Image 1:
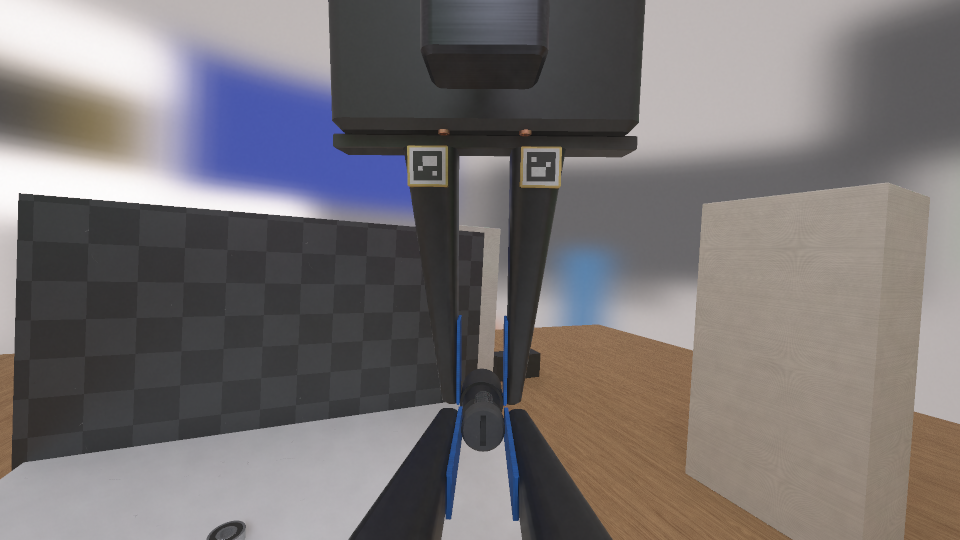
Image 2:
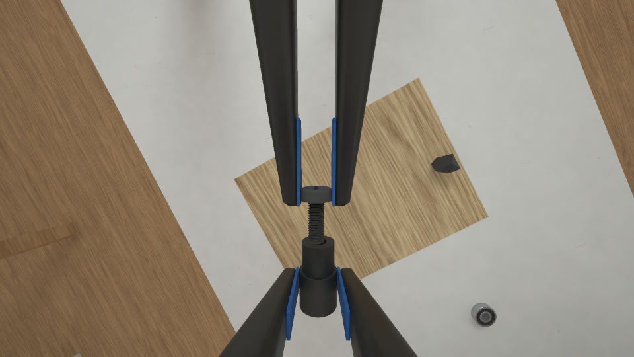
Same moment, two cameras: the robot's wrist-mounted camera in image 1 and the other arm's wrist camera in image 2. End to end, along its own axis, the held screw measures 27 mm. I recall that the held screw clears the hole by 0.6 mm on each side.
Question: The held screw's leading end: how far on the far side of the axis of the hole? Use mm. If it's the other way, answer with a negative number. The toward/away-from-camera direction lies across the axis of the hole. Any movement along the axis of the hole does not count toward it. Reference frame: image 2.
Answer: -10
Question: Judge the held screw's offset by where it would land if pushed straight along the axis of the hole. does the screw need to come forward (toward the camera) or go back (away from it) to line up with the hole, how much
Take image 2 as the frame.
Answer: back, 10 mm
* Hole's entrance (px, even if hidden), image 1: (481, 418)
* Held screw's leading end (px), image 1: (483, 399)
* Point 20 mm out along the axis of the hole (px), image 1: (480, 442)
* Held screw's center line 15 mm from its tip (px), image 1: (483, 415)
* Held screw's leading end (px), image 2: (316, 241)
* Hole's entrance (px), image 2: (318, 241)
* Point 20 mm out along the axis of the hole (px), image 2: (318, 205)
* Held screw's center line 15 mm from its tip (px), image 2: (316, 212)
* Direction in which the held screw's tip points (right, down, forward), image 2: [0.00, 0.99, 0.11]
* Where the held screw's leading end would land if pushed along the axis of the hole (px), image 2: (316, 249)
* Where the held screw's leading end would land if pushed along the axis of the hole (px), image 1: (483, 396)
